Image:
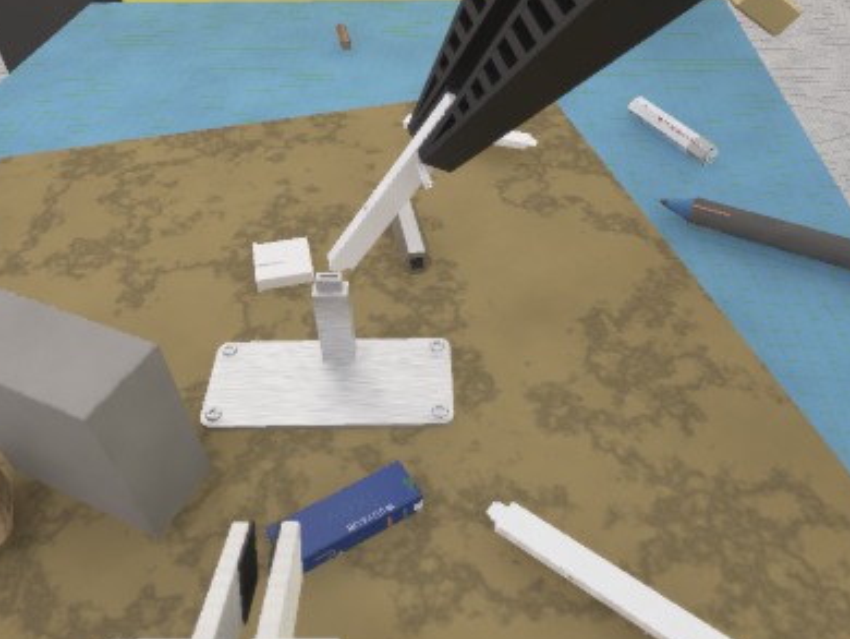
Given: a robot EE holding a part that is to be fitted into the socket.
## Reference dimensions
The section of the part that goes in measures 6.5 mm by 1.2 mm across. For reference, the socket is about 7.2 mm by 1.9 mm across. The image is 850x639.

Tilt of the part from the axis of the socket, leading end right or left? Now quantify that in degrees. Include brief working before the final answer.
Leading end at (334, 270)
50 mm back along its center line: (407, 175)
If it were straight, that would be at (317, 149)
The difference has a component of 85.5 px right
At about 3.09 px/mm, that's 85.5 / 3.09 = 27.7 mm
Its rear end leans asin(27.7 / 50) = 34° that way, so its leading end points left
Answer: 34° left
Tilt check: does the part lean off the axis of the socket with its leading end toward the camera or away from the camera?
away
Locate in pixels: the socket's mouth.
(328, 276)
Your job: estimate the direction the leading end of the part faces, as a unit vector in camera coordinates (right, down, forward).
[-0.52, 0.53, 0.67]
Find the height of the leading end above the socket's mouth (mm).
2.9
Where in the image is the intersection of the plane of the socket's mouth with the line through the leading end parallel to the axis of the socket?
(334, 276)
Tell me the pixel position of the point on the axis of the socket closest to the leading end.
(327, 270)
